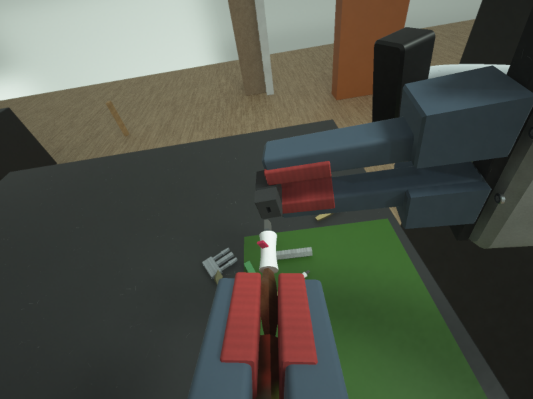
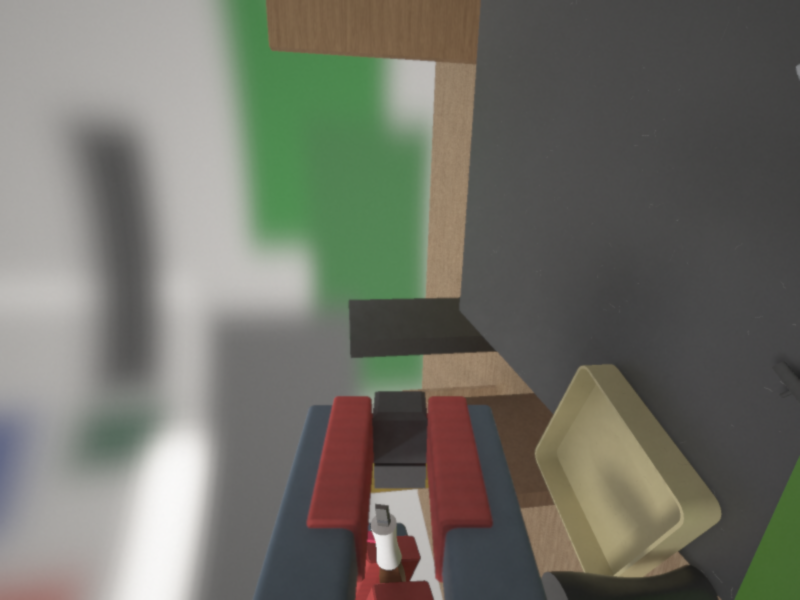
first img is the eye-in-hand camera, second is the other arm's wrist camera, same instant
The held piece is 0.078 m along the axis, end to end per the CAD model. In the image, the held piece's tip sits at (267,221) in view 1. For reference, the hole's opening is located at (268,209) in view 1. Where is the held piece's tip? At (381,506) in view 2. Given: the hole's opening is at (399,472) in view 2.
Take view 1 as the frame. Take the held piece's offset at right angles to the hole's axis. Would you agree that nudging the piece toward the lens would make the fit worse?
Yes

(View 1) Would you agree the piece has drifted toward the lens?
Yes

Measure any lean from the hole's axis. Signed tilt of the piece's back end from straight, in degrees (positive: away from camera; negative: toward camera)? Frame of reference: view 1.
+5°

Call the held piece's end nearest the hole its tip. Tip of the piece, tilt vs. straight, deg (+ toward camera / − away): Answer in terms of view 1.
5°

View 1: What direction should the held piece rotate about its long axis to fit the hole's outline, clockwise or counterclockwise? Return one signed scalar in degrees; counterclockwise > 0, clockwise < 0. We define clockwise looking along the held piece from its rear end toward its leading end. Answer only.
-11

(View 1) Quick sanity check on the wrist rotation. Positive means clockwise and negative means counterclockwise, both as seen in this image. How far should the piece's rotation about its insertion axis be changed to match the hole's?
11°

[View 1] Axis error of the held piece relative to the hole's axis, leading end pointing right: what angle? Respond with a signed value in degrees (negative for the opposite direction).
-2

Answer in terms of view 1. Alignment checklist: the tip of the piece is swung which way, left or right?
left

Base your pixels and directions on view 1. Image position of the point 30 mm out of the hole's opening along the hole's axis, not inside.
(267,266)

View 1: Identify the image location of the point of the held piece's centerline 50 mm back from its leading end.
(270,357)

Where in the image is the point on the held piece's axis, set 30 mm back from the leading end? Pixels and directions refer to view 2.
(391,573)

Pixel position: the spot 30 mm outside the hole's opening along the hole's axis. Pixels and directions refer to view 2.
(399,544)

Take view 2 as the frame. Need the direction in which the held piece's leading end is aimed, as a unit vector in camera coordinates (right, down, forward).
[-0.09, -0.91, -0.40]

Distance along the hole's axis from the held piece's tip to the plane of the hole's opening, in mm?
11.8 mm

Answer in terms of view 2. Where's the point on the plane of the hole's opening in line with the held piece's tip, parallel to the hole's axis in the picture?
(380,476)

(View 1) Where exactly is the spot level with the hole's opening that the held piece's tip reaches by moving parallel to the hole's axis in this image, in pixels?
(268,201)
